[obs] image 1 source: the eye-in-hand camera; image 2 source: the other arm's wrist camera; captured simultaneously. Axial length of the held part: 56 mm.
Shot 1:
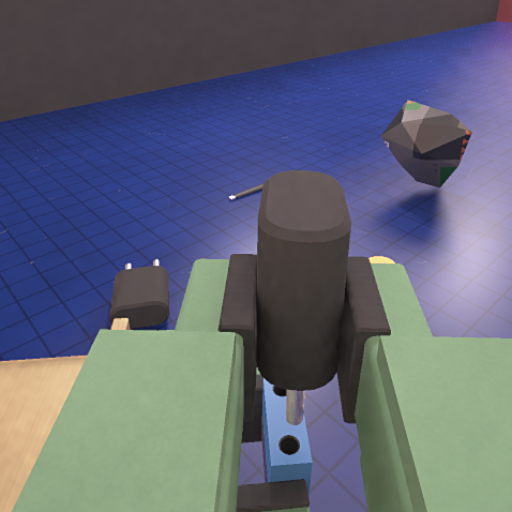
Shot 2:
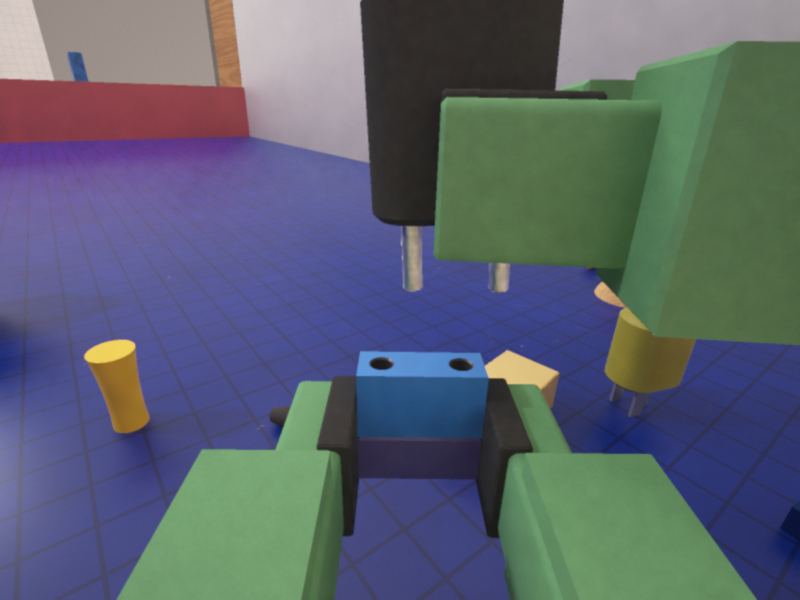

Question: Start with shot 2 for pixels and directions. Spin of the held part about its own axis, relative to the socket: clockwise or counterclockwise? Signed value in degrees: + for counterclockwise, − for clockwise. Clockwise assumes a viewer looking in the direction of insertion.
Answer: -8
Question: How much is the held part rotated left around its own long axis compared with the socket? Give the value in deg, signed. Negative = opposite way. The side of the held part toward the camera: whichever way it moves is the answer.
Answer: 8
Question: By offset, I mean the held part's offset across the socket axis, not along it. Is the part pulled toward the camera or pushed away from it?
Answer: pushed
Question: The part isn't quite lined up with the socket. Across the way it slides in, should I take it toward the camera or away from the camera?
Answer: toward
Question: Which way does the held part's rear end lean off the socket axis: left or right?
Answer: Left
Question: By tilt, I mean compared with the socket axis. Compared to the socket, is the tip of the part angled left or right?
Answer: Right.
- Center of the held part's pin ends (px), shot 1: [294, 389]
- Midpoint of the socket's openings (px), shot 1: [285, 415]
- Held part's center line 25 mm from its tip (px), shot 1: [298, 312]
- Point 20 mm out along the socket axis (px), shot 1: [288, 366]
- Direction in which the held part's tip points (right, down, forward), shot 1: [-0.02, 0.92, 0.40]
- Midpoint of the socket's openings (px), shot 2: [421, 363]
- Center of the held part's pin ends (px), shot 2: [454, 289]
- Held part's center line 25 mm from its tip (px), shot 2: [456, 174]
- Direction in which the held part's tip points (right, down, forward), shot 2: [0.03, 0.92, 0.39]
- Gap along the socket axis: 19 mm
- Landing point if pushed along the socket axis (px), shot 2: [449, 362]
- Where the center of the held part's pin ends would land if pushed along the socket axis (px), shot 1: [291, 435]
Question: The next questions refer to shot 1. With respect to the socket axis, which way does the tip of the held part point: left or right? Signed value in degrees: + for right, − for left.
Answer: 1
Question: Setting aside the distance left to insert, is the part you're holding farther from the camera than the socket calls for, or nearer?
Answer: Nearer
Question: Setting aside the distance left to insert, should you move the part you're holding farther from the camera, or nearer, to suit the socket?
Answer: Farther
